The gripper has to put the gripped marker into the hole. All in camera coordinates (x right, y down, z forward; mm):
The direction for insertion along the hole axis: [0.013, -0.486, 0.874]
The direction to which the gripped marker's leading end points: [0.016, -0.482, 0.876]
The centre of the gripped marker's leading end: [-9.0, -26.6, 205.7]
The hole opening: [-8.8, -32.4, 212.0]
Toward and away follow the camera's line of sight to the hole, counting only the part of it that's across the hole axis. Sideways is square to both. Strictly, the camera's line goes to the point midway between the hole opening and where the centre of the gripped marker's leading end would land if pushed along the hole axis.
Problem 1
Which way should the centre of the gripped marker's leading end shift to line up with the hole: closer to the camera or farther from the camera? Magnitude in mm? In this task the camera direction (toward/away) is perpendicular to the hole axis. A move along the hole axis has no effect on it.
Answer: 2 mm closer
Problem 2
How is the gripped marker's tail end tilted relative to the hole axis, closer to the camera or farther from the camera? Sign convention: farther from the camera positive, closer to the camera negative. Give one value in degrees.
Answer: 0
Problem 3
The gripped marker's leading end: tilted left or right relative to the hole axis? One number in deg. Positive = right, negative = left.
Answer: 0
